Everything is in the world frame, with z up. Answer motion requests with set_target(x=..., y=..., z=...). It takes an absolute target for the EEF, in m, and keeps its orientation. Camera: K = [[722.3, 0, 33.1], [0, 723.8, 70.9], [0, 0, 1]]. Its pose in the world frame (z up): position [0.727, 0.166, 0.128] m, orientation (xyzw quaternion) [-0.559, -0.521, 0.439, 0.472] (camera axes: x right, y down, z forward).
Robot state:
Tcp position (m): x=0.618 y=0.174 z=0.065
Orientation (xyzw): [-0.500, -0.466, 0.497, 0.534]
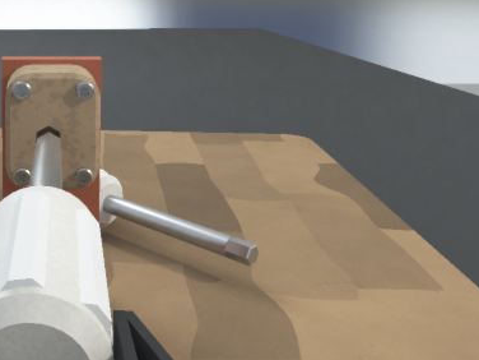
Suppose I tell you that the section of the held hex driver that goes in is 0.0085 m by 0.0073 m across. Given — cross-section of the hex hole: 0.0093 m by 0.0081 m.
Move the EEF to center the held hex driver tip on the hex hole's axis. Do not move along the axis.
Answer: set_target(x=0.618, y=0.174, z=0.065)
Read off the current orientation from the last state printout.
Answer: [-0.500, -0.466, 0.497, 0.534]
